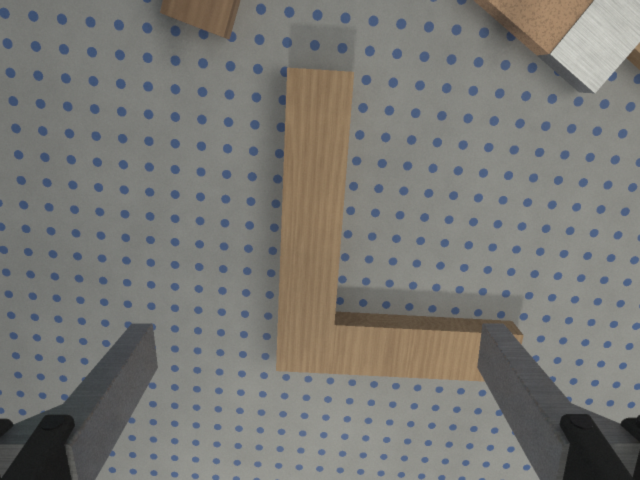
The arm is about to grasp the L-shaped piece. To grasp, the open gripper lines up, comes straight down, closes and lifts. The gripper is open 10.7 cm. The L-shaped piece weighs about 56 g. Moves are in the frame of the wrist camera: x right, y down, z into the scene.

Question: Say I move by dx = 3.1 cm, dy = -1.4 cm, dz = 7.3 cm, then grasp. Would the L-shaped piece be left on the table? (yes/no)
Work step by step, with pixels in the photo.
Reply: Open fingertips: (271, 284) and (494, 284)
Their height above the table: 0.9 cm
Way in: clear.
The fingers overlap it by 0.5 cm from their tips.
Width at the pads: 2.7 cm
Once gripped, the pads press on it head-on.
Weight: about 56 g
Center of mass: (357, 279), 2.3 cm horizontally from the middle of where it's gripped
The pads can hold that.
Answer: no
